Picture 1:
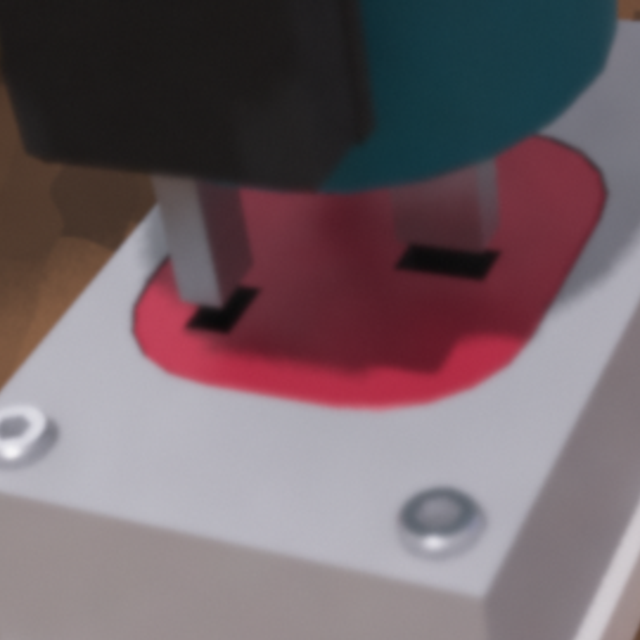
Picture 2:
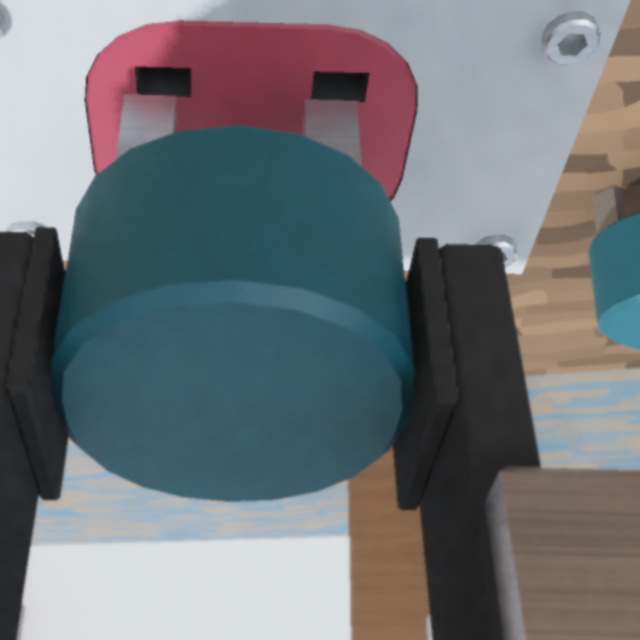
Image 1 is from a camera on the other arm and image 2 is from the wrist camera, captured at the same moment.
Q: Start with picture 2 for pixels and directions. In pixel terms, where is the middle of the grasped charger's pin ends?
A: (238, 164)
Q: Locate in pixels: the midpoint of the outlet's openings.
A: (249, 141)
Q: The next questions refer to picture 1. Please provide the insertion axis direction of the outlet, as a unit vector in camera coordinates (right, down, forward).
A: [0.17, 0.67, 0.73]
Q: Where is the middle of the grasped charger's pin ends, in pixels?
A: (369, 228)
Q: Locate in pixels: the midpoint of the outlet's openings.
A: (369, 249)
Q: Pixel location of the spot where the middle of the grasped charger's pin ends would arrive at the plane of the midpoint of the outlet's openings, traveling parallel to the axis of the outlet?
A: (373, 259)
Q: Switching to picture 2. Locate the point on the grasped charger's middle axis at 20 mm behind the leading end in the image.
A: (235, 281)
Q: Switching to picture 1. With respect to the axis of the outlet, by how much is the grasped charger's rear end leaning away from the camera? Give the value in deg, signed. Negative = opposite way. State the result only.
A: 0
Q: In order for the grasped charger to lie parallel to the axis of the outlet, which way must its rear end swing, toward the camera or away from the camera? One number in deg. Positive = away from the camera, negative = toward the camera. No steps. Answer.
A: 0
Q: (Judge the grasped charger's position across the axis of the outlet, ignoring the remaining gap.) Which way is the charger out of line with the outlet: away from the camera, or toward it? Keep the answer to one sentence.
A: It is out of line toward the camera.
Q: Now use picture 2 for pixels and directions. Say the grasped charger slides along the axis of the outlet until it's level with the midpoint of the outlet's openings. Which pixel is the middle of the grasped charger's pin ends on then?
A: (239, 146)
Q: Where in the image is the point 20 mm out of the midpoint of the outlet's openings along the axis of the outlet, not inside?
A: (247, 256)
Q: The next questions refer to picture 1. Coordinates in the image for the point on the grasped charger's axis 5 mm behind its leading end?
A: (362, 178)
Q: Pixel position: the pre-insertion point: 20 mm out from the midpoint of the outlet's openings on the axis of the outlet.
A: (341, 42)
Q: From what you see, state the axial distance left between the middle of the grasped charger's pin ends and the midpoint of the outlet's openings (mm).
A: 3.3
